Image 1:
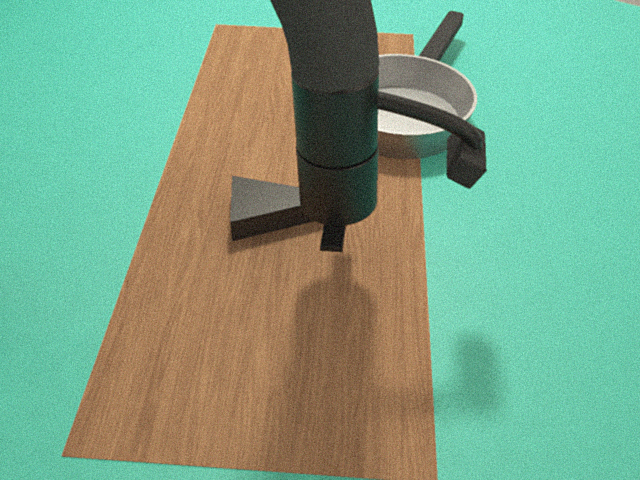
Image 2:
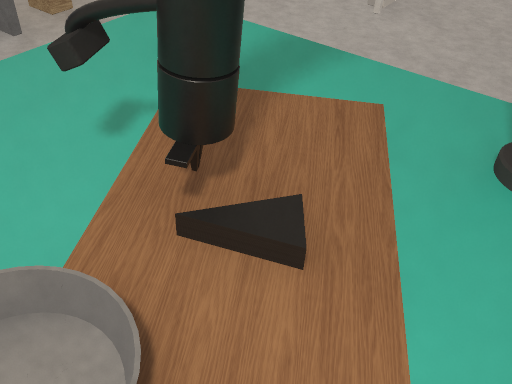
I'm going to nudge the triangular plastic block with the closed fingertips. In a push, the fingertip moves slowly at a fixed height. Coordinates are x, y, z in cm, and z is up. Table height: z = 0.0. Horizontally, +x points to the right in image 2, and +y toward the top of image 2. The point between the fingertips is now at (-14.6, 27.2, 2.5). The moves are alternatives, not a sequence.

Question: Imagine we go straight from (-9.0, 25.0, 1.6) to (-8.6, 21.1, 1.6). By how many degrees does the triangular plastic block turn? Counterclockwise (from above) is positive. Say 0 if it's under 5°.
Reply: 0

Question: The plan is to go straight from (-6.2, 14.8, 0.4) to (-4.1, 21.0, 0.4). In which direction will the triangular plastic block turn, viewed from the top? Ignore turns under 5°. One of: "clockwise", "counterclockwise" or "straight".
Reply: counterclockwise

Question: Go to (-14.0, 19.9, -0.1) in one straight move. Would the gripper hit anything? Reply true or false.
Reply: true

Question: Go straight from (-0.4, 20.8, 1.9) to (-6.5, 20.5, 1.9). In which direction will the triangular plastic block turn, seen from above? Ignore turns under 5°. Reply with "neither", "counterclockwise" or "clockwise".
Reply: neither

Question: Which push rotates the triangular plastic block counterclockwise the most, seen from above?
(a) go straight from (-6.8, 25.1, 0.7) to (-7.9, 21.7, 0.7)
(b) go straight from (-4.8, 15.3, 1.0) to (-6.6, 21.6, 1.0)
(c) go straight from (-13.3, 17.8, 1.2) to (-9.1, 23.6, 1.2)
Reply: (b)

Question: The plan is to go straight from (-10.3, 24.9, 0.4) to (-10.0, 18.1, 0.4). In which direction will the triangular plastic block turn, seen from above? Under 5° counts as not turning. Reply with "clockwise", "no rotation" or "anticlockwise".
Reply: anticlockwise
